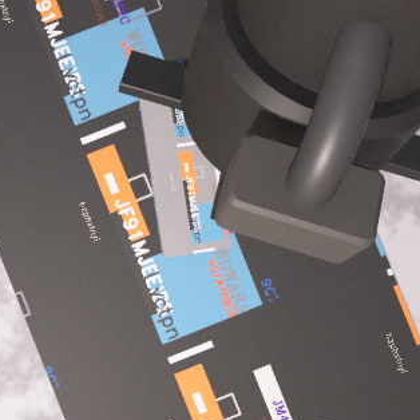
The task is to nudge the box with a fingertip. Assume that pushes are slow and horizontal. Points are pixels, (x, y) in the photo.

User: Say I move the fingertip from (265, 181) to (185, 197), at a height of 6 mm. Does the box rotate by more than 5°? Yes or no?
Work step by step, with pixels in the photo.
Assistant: In the photo, it goes mostly left.
The center of mass is at (183, 172).
The push's line passes below the center of mass.
Pushing left, below the center of mass, turns it clockwise.
Answer: Yes
